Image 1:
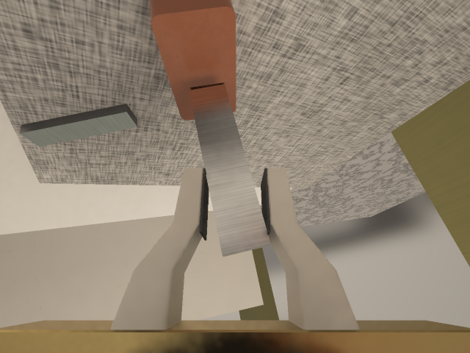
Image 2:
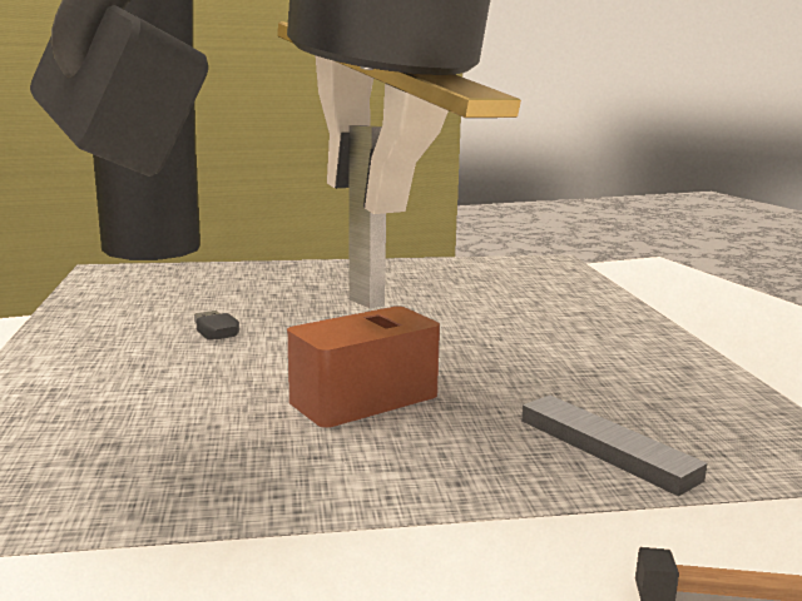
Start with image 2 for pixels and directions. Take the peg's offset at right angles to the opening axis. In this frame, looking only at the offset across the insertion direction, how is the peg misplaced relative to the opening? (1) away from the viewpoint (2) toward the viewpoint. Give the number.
2
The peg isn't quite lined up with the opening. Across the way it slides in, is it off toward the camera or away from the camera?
toward
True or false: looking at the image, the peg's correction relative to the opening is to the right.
True
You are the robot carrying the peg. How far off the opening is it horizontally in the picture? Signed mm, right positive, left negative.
-6.5 mm
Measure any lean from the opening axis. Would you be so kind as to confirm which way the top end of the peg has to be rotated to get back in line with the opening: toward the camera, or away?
Toward
